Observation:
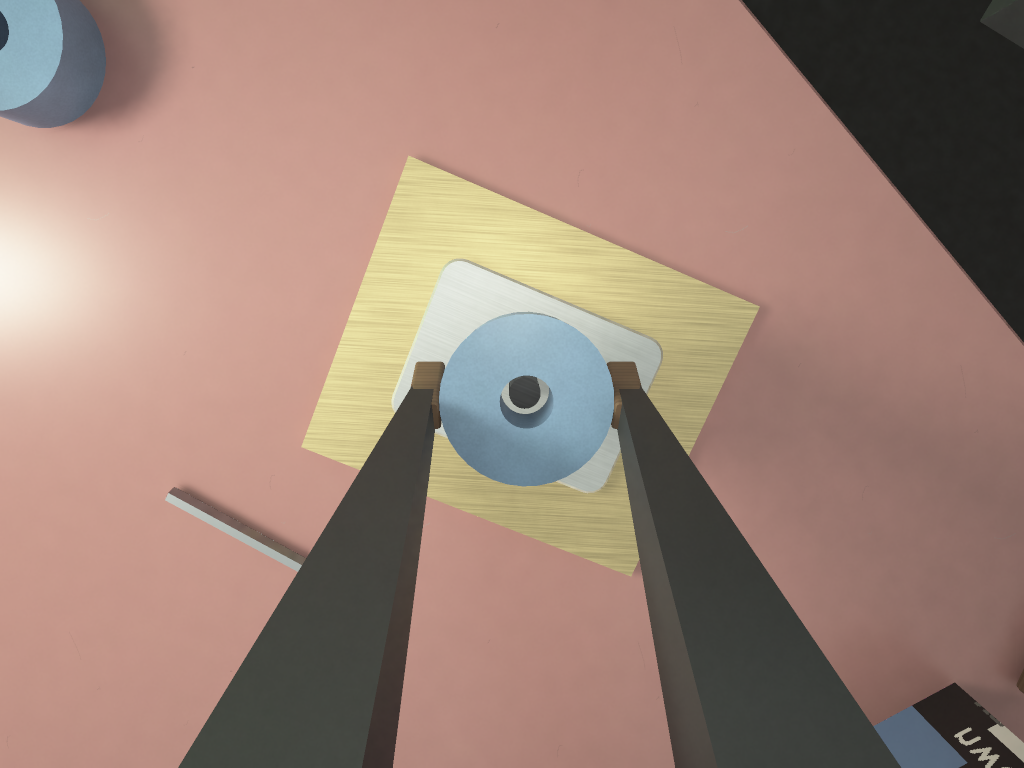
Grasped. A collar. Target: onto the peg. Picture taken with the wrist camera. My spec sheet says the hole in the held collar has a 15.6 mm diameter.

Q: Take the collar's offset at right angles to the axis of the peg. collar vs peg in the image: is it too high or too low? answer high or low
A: high
